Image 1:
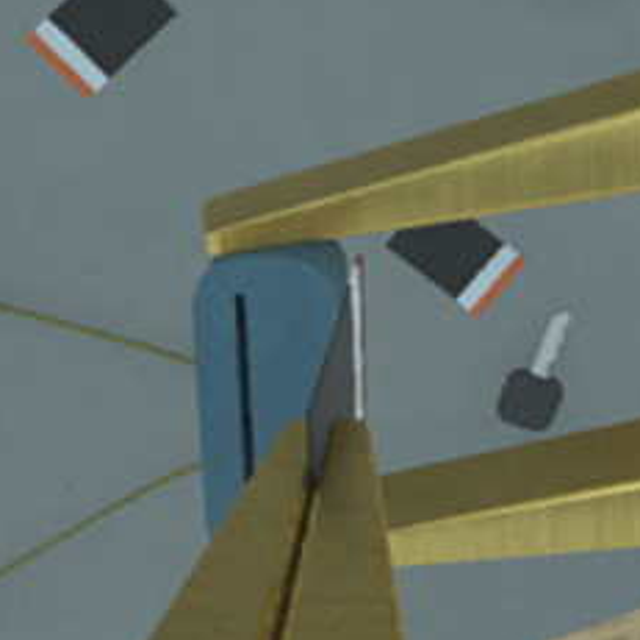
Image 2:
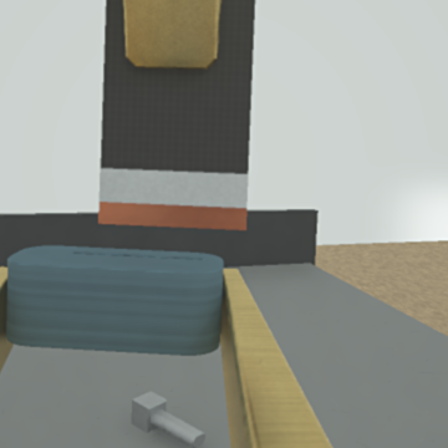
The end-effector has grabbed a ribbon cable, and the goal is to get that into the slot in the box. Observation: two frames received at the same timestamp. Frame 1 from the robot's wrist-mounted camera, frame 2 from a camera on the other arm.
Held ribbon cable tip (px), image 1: [362, 360]
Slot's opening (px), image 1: [244, 395]
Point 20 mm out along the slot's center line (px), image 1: [215, 471]
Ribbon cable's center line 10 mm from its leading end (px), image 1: [353, 396]
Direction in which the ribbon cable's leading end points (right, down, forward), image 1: [-0.02, -0.30, 0.96]
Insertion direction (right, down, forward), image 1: [-0.04, -0.29, 0.96]
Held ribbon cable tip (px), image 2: [171, 226]
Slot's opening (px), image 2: [137, 255]
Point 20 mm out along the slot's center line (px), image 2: [140, 160]
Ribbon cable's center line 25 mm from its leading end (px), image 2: [177, 87]
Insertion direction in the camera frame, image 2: [-0.04, 1.00, 0.06]
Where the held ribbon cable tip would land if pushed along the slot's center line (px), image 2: [170, 277]
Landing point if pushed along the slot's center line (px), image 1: [368, 331]
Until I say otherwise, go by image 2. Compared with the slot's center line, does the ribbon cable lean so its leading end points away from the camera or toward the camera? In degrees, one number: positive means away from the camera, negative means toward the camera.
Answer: -1
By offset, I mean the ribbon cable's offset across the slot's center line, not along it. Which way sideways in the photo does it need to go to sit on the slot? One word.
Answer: left
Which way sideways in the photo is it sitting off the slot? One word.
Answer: right
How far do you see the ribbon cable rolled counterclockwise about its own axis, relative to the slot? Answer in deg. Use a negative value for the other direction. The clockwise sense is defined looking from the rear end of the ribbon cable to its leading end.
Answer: 0
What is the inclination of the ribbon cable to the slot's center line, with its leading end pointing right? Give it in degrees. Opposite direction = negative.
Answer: 0
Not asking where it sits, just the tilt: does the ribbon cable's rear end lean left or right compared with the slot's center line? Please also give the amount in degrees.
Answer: 0°
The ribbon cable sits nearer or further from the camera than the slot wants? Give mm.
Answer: Nearer, 17 mm.
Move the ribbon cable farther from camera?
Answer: Yes
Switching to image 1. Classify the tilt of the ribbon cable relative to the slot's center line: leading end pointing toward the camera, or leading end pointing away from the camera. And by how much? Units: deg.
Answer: Toward, 1°
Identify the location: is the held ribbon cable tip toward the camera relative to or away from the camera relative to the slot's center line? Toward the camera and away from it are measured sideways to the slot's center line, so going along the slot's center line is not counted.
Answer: Toward
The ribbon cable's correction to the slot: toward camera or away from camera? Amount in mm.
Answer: Away from camera, 13 mm.
